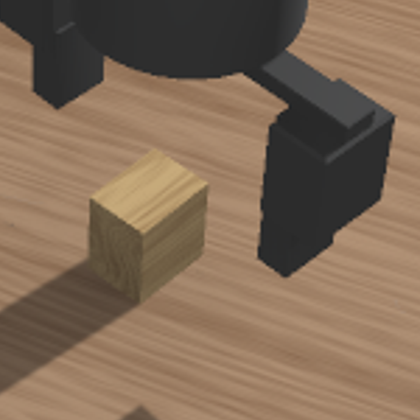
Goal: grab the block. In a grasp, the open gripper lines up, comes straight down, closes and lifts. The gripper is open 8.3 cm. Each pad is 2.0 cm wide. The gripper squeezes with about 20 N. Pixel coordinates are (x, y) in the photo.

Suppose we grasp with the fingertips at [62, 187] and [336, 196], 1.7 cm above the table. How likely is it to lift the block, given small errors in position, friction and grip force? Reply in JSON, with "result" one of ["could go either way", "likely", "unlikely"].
{"result": "could go either way"}
